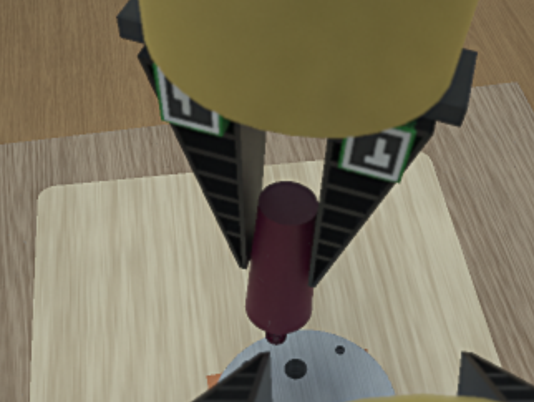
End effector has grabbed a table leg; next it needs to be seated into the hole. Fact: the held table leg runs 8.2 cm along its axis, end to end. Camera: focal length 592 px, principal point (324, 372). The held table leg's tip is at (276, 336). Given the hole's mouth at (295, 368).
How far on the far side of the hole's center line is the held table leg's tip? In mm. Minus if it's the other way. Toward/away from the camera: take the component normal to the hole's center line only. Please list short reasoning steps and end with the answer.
Tip at (276, 336), hole at (295, 368)
Gap along the axis ≈ 26.9 mm
Pushed straight in, it lands at (277, 363)
Its miss has a component of 5.9 px away from the camera
Scale that way ≈ 1.82 px/mm
Offset = 5.9 / 1.82 = 3.2 mm
Final answer: 3.2
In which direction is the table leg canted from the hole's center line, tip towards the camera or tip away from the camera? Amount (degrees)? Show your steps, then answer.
If it were straight, the table leg would be seen about 29° from end-on
It's seen about 33° from end-on
Its upper end leans 33 - 29 = 4° away from the camera, so its tip points towards the camera
Final answer: Towards, 4°
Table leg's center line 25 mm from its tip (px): (279, 303)
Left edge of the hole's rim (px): (284, 369)
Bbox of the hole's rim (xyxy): [284, 358, 307, 379]
